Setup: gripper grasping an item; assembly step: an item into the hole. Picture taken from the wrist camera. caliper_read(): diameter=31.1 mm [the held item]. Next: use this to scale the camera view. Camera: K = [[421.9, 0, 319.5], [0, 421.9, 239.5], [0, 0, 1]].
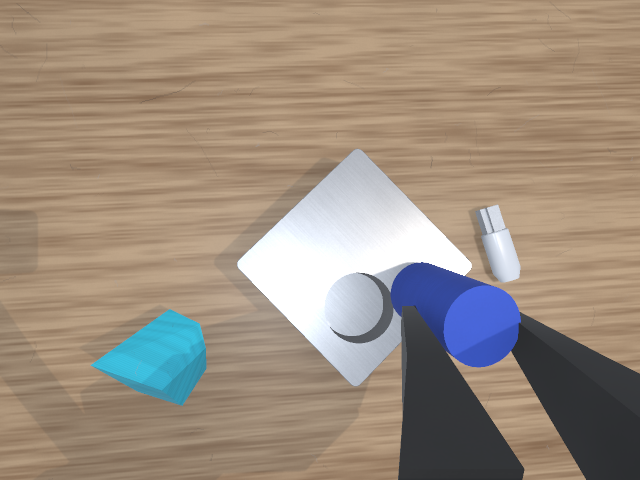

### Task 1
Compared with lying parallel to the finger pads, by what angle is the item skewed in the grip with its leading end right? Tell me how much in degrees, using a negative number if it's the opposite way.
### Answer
-10

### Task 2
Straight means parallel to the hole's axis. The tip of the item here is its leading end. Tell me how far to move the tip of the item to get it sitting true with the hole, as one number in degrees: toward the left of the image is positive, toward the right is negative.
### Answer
-6°

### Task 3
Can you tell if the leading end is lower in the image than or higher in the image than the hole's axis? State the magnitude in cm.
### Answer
0.8 cm higher

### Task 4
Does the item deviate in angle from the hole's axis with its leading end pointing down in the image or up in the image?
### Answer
up

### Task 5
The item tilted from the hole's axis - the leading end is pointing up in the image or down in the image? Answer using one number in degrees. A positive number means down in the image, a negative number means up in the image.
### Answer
-10

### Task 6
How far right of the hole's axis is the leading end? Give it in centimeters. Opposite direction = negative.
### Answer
3.0

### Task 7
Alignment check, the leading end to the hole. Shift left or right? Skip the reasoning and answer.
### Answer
left

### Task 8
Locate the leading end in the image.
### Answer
(420, 292)

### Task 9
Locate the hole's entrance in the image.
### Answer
(359, 307)

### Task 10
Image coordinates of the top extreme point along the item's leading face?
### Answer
(421, 262)

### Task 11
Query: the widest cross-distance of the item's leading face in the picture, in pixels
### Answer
62

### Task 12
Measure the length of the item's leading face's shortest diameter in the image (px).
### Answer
57

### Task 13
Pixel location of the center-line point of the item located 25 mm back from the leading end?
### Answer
(442, 305)

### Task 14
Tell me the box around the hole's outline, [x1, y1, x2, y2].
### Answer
[324, 272, 393, 343]

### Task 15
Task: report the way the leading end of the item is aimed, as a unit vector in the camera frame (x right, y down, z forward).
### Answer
[-0.17, -0.10, 0.98]

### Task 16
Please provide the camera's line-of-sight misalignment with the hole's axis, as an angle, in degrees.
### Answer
11

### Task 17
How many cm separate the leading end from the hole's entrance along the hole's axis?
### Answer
Hard to tell from nearly end-on: probably 0 to 1.6 cm. A side view would settle it.

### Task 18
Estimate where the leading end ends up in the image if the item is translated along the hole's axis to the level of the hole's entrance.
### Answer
(417, 292)

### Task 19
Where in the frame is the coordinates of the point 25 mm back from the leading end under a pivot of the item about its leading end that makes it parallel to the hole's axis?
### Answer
(437, 295)

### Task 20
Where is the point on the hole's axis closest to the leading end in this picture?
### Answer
(360, 308)
